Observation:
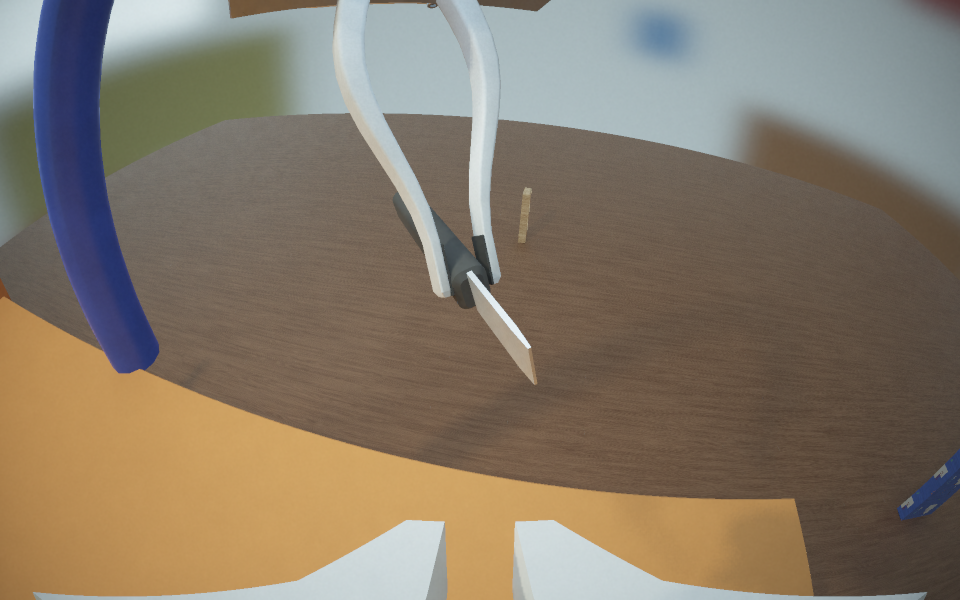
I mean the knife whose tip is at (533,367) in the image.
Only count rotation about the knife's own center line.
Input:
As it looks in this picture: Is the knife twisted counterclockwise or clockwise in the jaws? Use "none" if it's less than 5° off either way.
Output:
counterclockwise
